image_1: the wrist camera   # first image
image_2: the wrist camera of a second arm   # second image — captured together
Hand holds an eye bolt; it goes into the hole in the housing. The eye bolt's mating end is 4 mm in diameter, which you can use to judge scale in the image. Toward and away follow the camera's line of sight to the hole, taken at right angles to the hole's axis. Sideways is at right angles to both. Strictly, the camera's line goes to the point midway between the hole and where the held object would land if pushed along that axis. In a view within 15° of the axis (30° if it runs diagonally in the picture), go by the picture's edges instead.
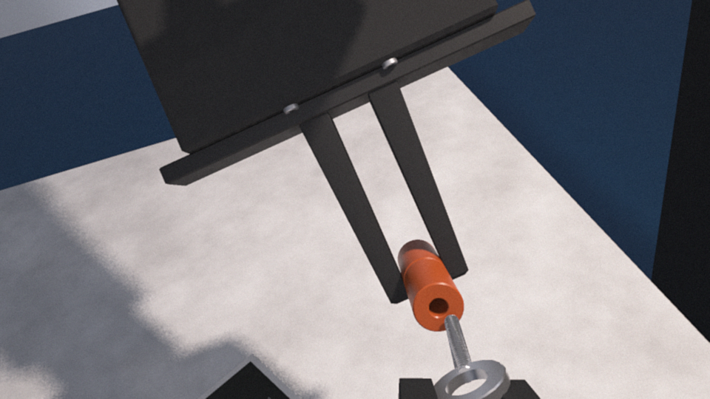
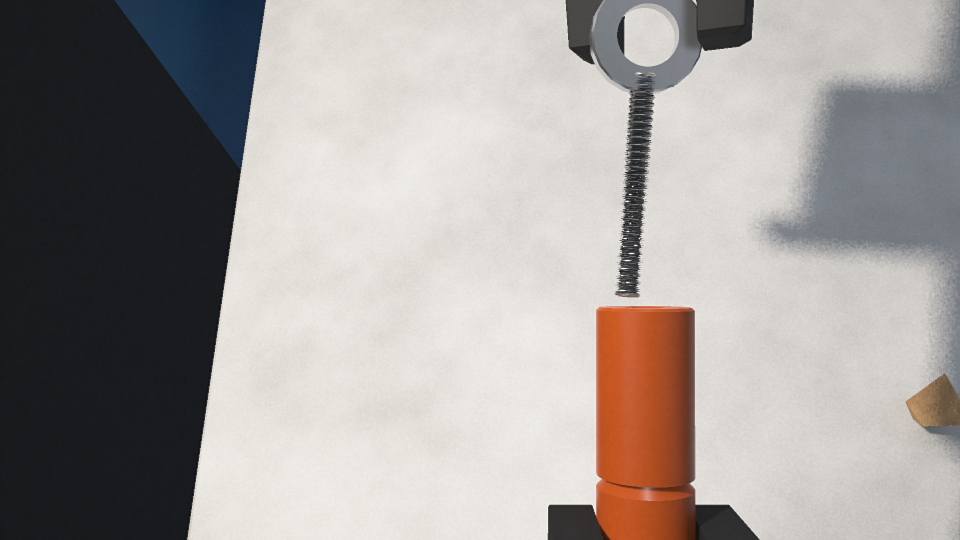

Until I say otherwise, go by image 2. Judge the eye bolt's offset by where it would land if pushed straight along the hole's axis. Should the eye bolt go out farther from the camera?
No
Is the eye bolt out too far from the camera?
Yes
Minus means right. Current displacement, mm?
2.5 mm
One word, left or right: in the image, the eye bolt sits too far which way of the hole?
left
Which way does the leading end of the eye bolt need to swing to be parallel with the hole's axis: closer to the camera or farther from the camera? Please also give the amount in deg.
3 degrees closer
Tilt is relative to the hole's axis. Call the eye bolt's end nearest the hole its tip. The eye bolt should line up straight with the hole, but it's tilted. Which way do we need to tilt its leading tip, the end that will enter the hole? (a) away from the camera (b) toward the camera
b
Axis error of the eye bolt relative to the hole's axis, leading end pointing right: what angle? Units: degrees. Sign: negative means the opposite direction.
-4
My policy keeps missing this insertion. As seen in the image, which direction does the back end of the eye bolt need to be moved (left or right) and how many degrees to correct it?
Left, 4 degrees
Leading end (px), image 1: [451, 321]
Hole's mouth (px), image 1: [438, 307]
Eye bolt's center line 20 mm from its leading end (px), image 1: [459, 351]
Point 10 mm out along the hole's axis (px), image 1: [444, 321]
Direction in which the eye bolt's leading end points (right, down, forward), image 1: [0.07, -0.14, 0.99]
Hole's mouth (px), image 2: [644, 307]
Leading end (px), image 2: [627, 296]
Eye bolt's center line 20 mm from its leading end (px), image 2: [637, 161]
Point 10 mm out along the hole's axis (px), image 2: [644, 237]
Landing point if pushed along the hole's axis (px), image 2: [627, 306]
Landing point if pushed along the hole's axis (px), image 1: [450, 319]
